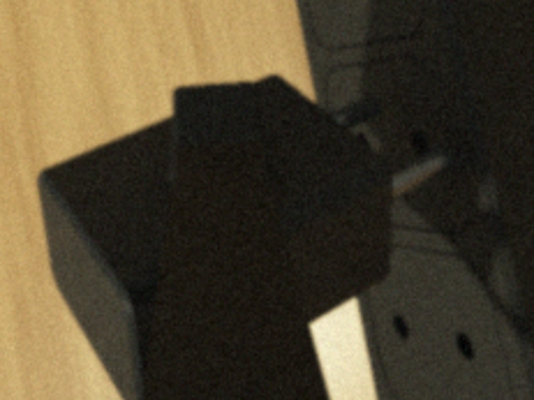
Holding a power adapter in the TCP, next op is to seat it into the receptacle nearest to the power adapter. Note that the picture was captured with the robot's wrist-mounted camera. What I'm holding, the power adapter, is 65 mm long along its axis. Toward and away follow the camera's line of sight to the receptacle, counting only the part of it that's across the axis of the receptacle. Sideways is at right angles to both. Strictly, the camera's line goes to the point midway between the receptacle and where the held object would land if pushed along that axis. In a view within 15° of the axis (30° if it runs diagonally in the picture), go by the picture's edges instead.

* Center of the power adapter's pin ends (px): (410, 129)
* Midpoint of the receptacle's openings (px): (389, 143)
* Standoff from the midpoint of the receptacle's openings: 1.2 mm
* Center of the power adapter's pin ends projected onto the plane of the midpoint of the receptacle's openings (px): (415, 127)
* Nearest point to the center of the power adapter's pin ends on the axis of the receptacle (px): (384, 145)
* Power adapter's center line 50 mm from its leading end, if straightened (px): (160, 195)

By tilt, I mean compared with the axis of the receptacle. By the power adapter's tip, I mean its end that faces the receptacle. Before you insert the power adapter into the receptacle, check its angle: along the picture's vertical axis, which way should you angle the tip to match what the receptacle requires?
Down

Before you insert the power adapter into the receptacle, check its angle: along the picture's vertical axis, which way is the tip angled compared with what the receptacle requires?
Up

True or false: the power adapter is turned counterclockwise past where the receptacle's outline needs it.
False

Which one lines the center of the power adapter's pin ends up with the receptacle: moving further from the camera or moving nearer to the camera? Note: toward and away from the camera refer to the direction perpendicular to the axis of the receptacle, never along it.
Further

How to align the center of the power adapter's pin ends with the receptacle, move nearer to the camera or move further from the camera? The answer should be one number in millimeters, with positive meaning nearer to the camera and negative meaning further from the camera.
-9.5
